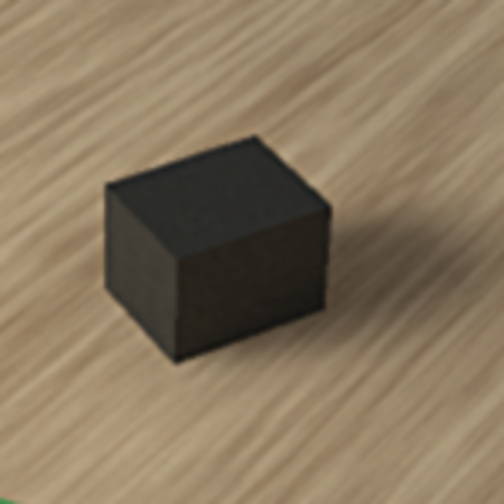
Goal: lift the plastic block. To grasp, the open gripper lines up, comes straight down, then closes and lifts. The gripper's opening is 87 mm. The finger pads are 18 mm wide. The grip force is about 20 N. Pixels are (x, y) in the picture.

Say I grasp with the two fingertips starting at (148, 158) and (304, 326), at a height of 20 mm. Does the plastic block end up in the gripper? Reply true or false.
true
